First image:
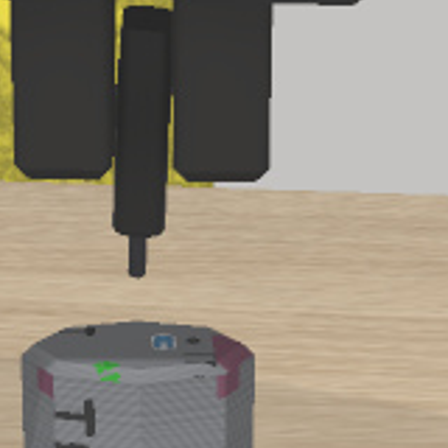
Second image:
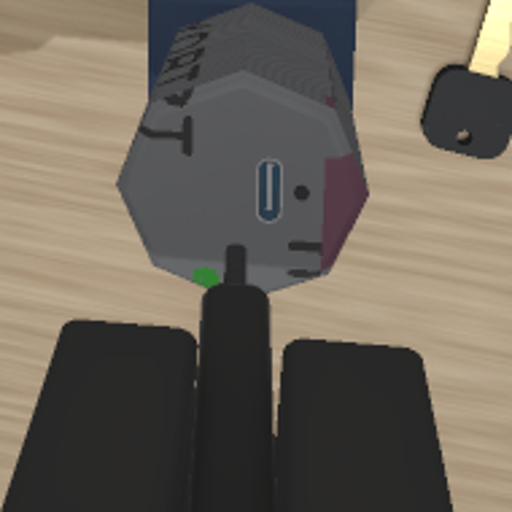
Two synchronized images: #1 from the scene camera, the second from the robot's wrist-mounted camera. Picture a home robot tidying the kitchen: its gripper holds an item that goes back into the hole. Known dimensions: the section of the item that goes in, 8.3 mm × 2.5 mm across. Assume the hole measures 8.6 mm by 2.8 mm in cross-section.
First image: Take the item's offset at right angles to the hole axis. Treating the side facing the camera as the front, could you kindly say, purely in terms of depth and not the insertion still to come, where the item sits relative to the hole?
In front of it

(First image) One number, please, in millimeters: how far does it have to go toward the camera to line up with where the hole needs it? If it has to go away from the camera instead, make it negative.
-3.3 mm

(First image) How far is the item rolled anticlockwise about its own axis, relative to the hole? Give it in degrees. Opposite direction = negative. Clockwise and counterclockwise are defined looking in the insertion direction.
-2

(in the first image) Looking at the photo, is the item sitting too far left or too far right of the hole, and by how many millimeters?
Too far left, 3.7 mm

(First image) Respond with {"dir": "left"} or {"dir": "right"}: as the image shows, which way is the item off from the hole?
{"dir": "left"}

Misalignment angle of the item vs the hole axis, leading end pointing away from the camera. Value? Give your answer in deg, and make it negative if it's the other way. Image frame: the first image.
13

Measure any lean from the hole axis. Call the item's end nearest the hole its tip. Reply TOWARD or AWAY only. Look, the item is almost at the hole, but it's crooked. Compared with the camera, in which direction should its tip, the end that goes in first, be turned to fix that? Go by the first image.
TOWARD

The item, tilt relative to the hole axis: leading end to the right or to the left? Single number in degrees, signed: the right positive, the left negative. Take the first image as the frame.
-3

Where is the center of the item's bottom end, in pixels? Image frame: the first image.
(137, 266)

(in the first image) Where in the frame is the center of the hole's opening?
(163, 342)

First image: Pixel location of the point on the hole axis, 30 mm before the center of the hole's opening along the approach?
(162, 135)

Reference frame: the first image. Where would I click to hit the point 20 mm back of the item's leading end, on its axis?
(142, 133)

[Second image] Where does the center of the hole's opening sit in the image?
(269, 190)

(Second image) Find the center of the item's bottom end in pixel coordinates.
(235, 268)

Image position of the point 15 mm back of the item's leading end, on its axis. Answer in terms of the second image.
(233, 390)

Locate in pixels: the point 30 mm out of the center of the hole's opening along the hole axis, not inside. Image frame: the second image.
(265, 360)

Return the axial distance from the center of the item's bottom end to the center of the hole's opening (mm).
11.8

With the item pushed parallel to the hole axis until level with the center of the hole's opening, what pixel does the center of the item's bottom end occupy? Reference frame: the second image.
(240, 211)

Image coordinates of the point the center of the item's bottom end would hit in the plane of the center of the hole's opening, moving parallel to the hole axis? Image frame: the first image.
(138, 347)

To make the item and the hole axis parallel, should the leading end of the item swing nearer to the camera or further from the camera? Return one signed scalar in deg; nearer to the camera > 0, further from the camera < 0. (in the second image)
-13

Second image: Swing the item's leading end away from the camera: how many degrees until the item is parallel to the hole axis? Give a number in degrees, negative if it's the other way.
13
